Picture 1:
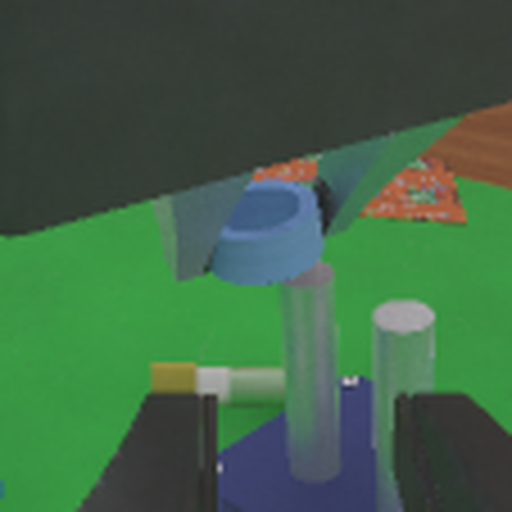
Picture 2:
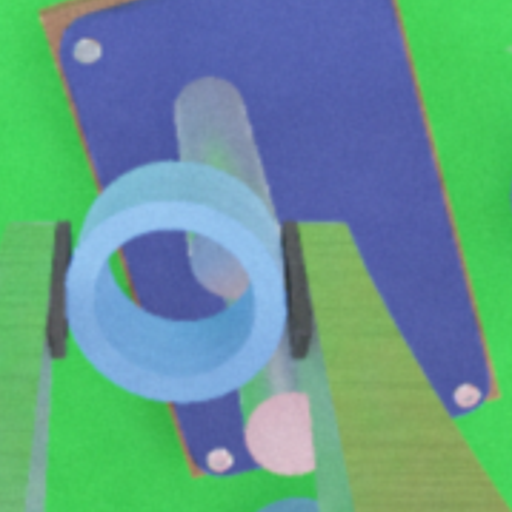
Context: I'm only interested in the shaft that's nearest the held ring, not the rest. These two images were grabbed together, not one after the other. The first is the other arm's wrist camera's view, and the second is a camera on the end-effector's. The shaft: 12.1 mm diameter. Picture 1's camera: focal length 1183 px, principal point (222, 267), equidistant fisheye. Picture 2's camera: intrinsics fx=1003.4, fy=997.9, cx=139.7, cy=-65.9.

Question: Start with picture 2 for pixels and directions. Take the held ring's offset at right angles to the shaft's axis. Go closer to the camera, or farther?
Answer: Farther.
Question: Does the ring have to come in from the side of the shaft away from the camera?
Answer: No
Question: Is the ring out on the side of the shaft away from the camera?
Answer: No
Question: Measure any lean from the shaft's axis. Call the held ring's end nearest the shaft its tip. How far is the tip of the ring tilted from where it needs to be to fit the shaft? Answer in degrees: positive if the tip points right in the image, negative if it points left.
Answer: +6°
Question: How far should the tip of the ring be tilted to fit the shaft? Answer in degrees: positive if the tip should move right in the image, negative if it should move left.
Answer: -6°
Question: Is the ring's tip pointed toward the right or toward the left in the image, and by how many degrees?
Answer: Toward the right, 6°
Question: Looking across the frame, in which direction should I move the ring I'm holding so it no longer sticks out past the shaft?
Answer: To the right.
